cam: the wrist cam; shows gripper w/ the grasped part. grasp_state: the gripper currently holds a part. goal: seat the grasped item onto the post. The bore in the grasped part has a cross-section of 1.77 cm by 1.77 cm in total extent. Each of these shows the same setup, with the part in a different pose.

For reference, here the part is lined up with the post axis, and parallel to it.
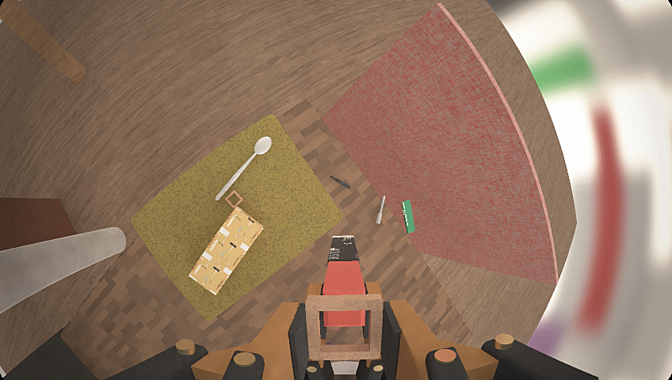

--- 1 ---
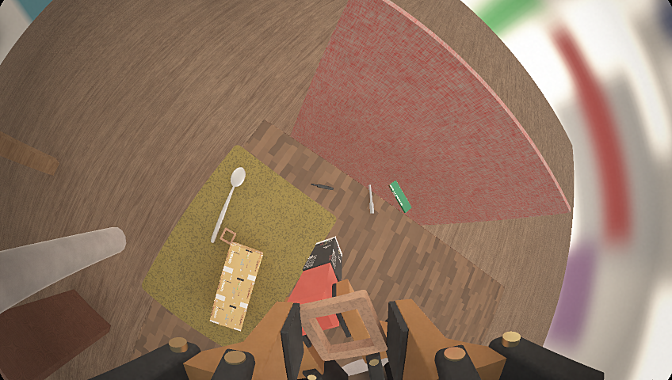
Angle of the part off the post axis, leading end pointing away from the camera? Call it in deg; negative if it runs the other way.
-10

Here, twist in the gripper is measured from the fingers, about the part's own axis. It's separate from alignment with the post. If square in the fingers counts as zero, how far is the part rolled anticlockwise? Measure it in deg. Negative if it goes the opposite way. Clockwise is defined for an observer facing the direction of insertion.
+21

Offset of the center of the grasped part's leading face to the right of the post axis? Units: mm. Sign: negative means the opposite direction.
+12.3
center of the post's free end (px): (312, 317)
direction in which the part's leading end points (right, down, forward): [0.18, -0.13, 0.98]

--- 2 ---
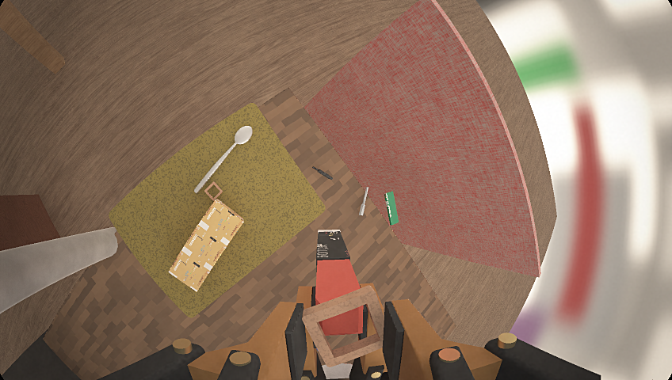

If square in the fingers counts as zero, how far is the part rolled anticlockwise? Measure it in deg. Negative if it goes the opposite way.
+18

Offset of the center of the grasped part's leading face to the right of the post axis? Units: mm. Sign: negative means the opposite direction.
+2.1
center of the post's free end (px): (340, 319)
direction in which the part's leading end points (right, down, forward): [-0.16, -0.01, 0.99]

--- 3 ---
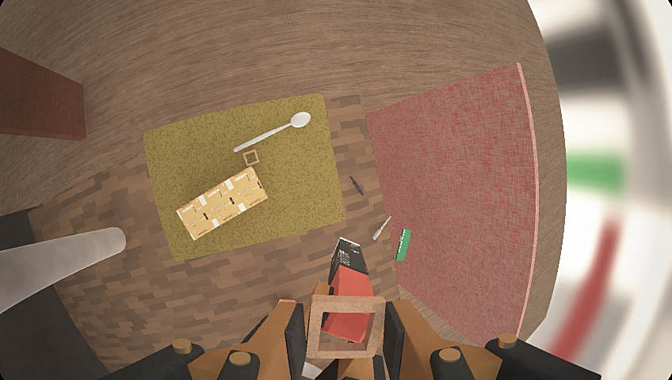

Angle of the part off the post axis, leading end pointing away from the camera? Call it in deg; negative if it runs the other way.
-6

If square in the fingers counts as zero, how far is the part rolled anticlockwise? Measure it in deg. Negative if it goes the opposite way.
-9

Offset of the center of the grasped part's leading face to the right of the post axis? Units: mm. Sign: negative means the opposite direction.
-2.4
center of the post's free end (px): (350, 324)
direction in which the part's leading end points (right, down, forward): [-0.13, -0.08, 0.99]

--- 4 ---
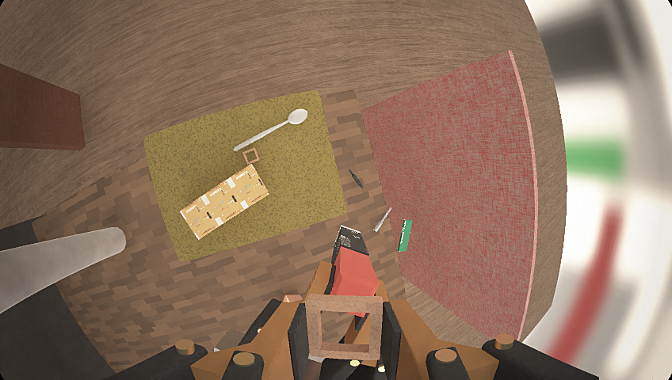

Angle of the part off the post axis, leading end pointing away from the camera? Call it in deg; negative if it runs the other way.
-2

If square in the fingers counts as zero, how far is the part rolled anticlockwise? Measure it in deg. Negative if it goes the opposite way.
0

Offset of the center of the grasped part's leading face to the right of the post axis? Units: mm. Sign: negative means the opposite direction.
-3.1
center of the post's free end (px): (352, 297)
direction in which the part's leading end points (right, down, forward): [0.15, -0.03, 0.99]

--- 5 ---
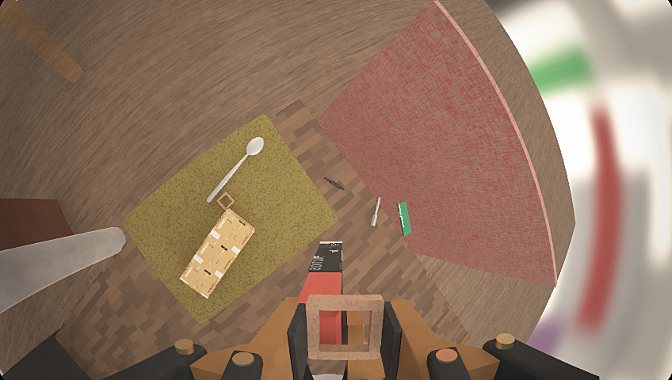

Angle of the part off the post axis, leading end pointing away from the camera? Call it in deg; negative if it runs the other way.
0

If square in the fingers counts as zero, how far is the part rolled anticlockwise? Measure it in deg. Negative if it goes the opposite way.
-2

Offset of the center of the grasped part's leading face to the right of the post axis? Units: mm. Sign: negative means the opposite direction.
+9.4
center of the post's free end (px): (317, 332)
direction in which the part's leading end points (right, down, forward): [0.01, 0.03, 1.00]

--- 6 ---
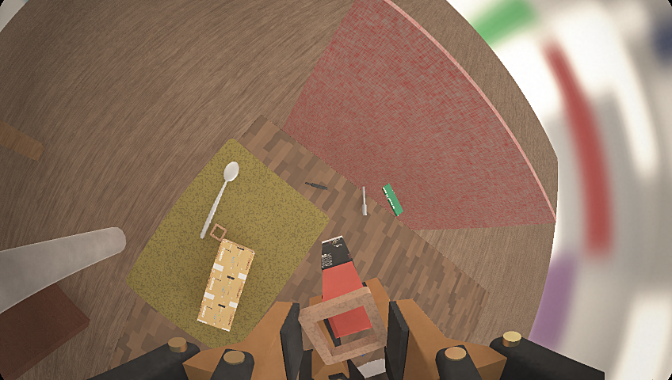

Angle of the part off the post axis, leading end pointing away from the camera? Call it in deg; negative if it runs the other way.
-6

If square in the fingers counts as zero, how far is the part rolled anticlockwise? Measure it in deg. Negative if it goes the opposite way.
+20

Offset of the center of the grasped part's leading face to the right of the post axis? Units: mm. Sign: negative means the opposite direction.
-2.4
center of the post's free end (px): (350, 318)
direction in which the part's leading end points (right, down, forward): [-0.07, -0.07, 0.99]

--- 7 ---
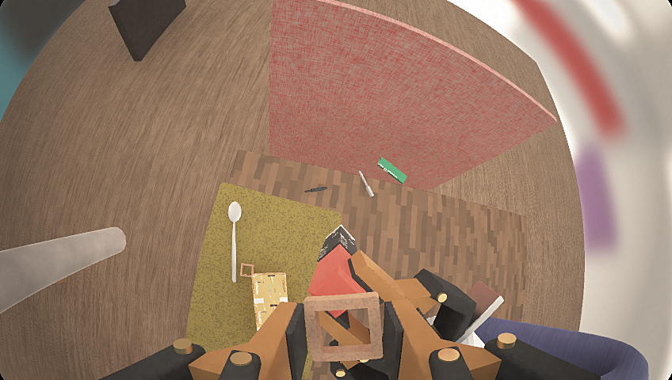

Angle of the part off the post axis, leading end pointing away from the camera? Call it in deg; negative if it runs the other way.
+3

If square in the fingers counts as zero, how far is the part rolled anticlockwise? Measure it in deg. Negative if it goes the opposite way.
+5

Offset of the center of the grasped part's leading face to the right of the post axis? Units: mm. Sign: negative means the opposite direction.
+3.2
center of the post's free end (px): (336, 295)
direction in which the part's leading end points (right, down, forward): [0.11, 0.08, 0.99]
